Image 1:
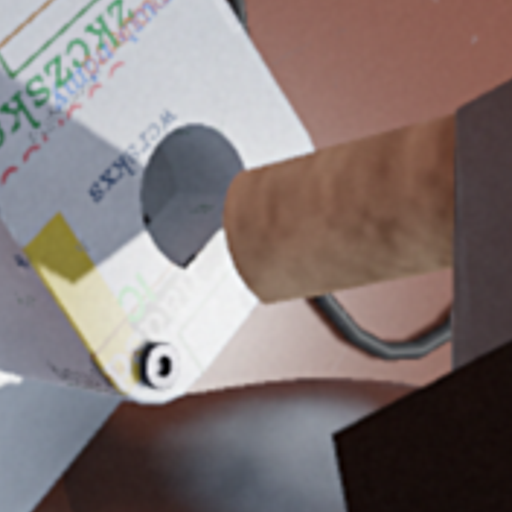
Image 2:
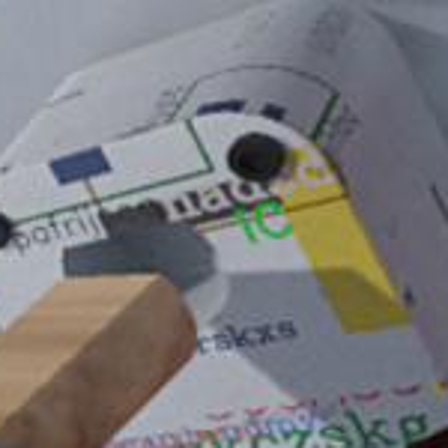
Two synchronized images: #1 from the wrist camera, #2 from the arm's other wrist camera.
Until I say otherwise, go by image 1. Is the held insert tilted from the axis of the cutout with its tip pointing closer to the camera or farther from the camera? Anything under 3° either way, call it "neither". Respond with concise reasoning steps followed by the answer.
Tip at (260, 237)
20 mm back along its center line: (420, 200)
If it were straight, that would be at (398, 243)
The difference has a component of 30.2 px farther from the camera
At about 7.02 px/mm, that's 30.2 / 7.02 = 4.3 mm
Its back end leans asin(4.3 / 20) = 12° that way, so its tip points closer to the camera
Final answer: Closer

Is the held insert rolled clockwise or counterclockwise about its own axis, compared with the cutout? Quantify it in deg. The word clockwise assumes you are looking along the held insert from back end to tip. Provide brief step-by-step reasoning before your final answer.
Across its tip, its midline runs from (237, 199) to (284, 275)
Matched to the cutout, that would run from (237, 200) to (284, 274)
So it's rolled about 1° clockwise
Final answer: Clockwise, 1°

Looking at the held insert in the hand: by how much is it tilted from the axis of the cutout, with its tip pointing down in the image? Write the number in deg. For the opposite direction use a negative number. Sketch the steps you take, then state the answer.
Tip at (260, 237)
20 mm back along its center line: (420, 200)
If it were straight, that would be at (398, 243)
The difference has a component of 44.0 px up in the image
At about 10.68 px/mm, that's 44.0 / 10.68 = 4.1 mm
Its back end leans asin(4.1 / 20) = 12° that way, so its tip points down in the image
Final answer: 12

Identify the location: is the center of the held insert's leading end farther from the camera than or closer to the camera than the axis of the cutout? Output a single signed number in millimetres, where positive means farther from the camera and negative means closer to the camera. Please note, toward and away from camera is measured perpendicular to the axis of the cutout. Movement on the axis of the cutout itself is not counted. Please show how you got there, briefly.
Image 1: tip at (260, 237), cutout at (197, 196)
Image 2: tip at (129, 308), cutout at (142, 274)
Let g be the gap along the axis, d the offset away from image 1's camera, and s the offset downward in image 1
s ≈ 4.2 mm
In image 1 it looks 6.9 mm out along the axis: 0.63 g + 0.78 d - 0.02 s = 6.9
In image 2 it looks 0.6 mm across the axis (right is positive): -0.99 d - 0.13 s = 0.6
Solving: g = 12.5 mm, d = -1.2 mm
Final answer: -1.2

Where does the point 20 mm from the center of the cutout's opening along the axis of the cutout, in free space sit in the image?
(317, 197)

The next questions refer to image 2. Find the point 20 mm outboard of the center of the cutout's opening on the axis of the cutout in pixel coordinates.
(80, 373)

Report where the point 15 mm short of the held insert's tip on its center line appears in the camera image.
(39, 393)

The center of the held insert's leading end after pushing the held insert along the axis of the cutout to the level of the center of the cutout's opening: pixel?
(166, 248)

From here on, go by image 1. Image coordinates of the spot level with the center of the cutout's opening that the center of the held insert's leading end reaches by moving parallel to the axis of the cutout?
(188, 234)

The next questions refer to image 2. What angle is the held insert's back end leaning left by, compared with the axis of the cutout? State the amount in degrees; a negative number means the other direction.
11

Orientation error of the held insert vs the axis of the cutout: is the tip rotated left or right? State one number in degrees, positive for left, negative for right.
-11
